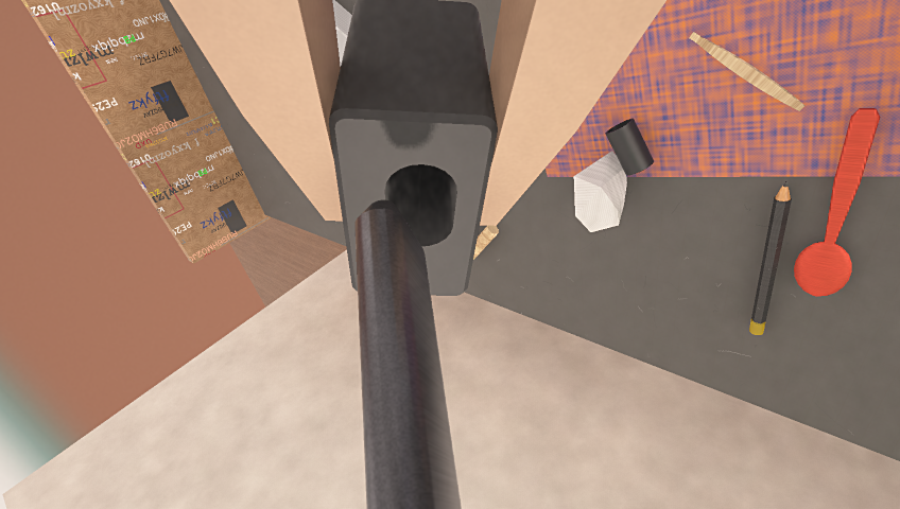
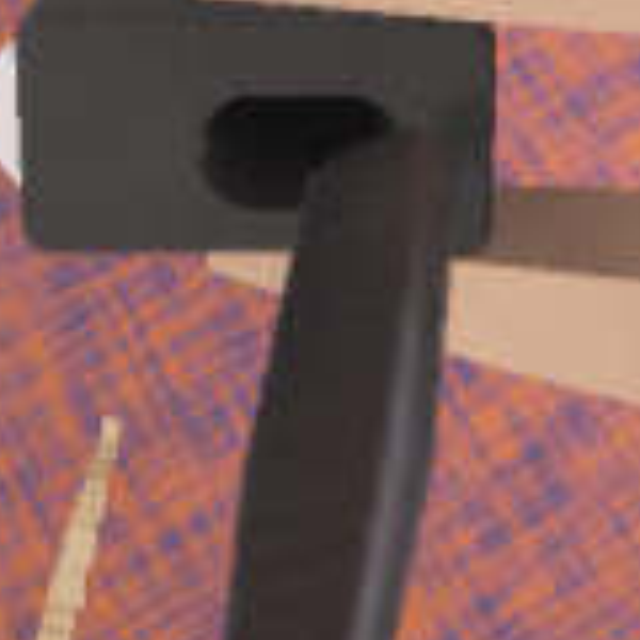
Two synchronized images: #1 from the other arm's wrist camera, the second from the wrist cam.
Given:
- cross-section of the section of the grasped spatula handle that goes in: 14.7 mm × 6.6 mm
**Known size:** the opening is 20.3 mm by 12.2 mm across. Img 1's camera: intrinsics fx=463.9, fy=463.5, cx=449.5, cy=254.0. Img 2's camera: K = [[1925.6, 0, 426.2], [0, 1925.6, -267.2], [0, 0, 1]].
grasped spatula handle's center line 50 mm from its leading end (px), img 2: (323, 551)
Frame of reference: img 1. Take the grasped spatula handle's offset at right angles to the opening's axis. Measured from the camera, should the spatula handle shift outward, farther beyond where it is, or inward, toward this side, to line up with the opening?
Outward
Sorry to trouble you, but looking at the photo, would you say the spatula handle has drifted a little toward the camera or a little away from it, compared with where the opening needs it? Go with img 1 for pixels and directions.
toward
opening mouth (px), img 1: (420, 209)
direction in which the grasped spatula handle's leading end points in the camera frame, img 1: [-0.15, -0.81, 0.56]
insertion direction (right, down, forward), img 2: [0.00, -0.21, 0.98]
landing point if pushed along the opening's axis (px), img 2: (389, 108)
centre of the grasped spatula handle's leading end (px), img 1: (389, 219)
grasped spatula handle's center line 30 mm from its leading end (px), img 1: (409, 429)
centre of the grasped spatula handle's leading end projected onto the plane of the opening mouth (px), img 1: (392, 170)
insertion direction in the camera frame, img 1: [-0.03, -0.77, 0.63]
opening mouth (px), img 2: (300, 153)
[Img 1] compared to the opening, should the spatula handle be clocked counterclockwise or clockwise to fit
clockwise
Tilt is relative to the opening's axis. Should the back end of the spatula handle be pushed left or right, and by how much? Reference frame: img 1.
Left, 7°
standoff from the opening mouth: 10.8 mm
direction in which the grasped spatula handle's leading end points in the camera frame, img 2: [0.07, -0.33, 0.94]
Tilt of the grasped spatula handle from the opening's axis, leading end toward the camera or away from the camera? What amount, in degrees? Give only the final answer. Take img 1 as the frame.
toward, 4 degrees
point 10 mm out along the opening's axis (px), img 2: (293, 199)
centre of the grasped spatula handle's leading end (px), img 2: (386, 155)
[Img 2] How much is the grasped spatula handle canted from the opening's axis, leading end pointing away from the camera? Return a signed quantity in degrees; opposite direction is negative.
-7
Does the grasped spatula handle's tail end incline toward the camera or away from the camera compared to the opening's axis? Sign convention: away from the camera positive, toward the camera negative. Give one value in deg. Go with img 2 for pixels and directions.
7
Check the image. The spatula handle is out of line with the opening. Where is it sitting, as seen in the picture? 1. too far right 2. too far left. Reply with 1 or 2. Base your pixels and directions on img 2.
1
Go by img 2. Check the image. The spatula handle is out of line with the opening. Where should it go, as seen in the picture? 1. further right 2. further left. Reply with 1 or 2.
2
